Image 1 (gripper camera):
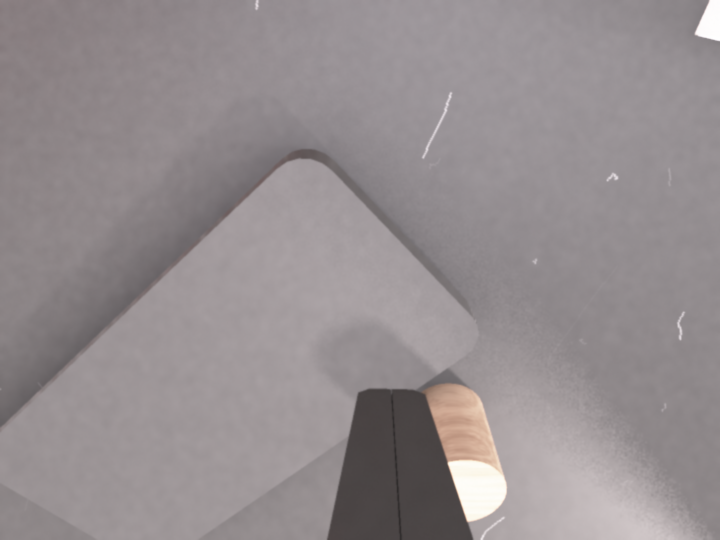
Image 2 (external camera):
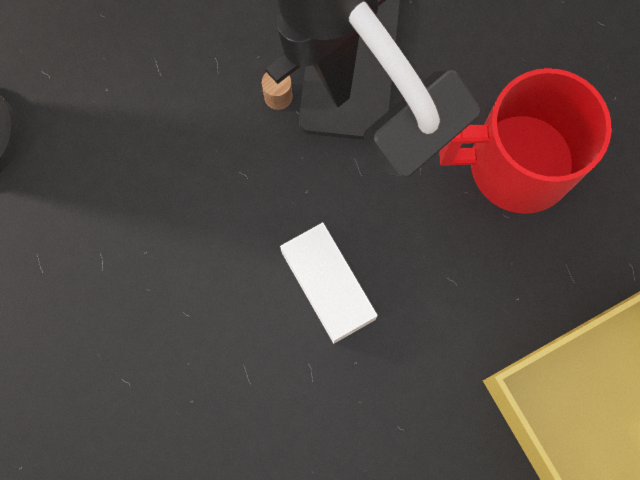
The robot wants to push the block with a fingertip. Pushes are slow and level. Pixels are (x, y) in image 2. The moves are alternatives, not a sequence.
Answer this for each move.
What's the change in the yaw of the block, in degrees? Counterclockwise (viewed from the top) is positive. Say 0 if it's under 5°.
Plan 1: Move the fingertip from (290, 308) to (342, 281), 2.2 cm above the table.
22
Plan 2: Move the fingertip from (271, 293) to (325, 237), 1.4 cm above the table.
-42
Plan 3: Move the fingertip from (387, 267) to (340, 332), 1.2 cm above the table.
-38
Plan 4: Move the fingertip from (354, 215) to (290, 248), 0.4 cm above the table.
36
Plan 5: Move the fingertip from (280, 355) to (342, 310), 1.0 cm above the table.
27
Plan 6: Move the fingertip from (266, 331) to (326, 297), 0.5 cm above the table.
13
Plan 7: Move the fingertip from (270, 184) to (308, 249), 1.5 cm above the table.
0
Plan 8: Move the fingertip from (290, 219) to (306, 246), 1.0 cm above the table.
0
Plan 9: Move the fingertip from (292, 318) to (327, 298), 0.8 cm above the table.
17
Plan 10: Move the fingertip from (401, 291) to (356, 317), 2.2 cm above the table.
-20
